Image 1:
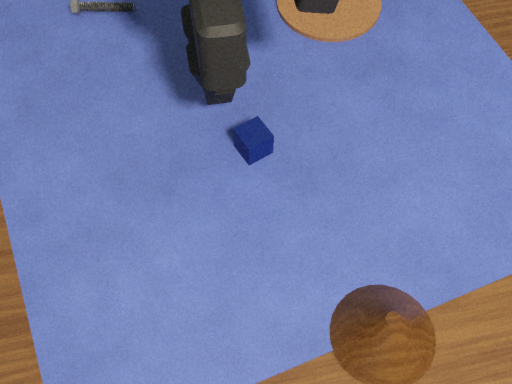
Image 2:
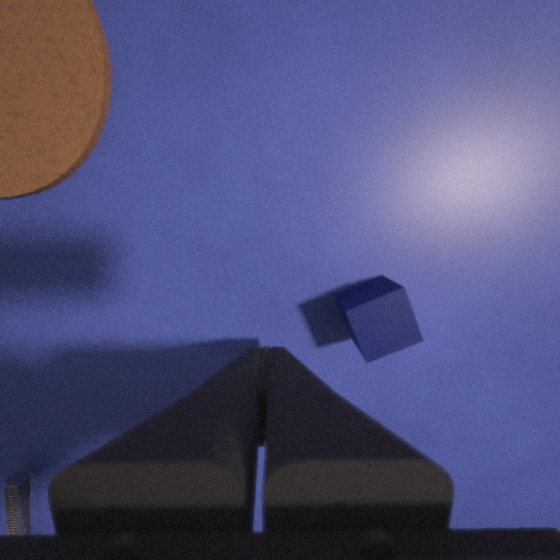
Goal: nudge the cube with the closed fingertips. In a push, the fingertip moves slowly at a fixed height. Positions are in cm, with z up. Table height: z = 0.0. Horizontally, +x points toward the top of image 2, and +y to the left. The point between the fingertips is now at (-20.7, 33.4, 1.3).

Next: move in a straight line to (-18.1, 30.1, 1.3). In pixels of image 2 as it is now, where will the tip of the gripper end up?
(362, 300)

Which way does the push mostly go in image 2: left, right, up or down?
right

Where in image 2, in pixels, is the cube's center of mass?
(374, 316)

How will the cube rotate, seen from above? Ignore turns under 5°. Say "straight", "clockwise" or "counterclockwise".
clockwise

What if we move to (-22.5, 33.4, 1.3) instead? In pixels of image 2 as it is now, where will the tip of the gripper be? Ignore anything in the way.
(267, 412)

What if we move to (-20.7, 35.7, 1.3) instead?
(205, 370)
